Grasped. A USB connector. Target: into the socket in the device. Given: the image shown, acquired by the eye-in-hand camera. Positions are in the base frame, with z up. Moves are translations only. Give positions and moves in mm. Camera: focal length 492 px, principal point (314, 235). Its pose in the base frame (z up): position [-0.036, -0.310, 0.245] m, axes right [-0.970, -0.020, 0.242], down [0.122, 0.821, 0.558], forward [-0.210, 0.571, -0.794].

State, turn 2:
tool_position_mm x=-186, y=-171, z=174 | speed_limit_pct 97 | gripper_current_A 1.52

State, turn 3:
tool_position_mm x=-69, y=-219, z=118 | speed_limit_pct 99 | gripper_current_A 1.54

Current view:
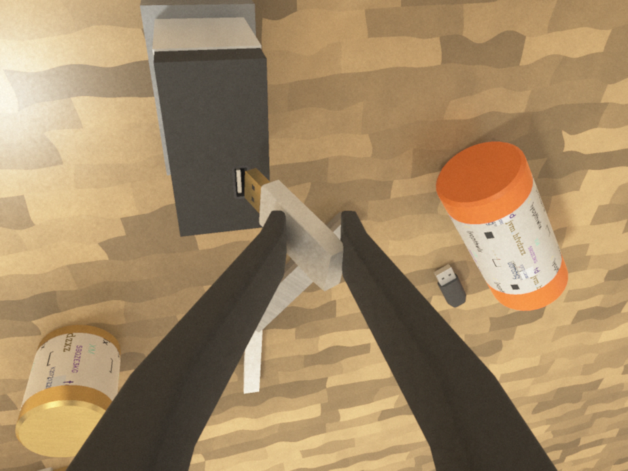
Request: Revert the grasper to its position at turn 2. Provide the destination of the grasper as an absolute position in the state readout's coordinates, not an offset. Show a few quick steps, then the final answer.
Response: Now at x=-69, y=-219, z=118
Move by x=-117, y=48, z=56
x: -69 - 117 = -186
y: -219 + 48 = -171
z: 118 + 56 = 174
Final answer: x=-186, y=-171, z=174
